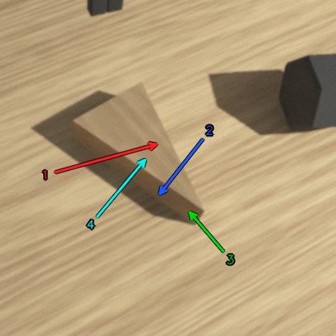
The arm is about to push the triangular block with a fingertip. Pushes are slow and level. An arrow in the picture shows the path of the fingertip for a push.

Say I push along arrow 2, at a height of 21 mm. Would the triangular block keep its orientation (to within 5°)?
No
